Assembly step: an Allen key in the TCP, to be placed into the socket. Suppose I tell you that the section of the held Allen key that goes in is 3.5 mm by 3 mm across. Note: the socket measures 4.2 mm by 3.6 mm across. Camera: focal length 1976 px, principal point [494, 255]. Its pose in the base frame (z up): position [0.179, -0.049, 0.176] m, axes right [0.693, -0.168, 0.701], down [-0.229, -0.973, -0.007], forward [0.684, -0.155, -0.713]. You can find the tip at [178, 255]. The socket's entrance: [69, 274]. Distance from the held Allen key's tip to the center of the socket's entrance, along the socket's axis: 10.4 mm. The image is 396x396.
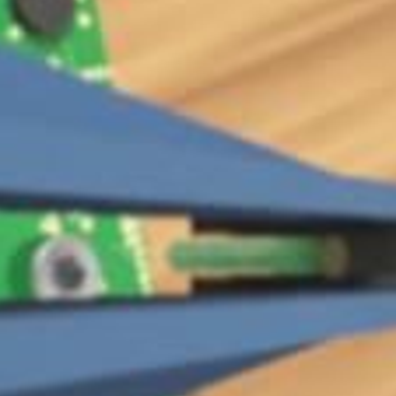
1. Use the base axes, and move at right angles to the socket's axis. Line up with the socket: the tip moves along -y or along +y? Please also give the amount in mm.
0 mm
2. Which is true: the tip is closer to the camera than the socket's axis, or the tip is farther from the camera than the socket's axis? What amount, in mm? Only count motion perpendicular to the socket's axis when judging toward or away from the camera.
Farther, 6 mm
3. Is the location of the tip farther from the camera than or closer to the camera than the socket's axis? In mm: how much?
Farther, 6 mm
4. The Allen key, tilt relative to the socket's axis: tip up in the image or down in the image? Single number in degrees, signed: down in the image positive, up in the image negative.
-0.4
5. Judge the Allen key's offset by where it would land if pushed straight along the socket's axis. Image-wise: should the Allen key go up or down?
Down
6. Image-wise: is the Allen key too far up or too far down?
Too far up
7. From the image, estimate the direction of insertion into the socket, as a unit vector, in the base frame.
[0.00, 0.00, -1.00]
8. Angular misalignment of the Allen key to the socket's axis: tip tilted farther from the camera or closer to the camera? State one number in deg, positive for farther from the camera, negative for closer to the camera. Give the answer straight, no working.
-0.4
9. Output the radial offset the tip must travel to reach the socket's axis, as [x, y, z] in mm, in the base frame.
[-5.9, -0.5, 0.0]
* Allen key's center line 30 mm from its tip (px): [384, 255]
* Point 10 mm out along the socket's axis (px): [127, 274]
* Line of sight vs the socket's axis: 32.4°
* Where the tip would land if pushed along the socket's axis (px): [118, 256]
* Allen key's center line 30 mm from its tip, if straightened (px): [382, 253]
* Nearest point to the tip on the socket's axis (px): [129, 274]
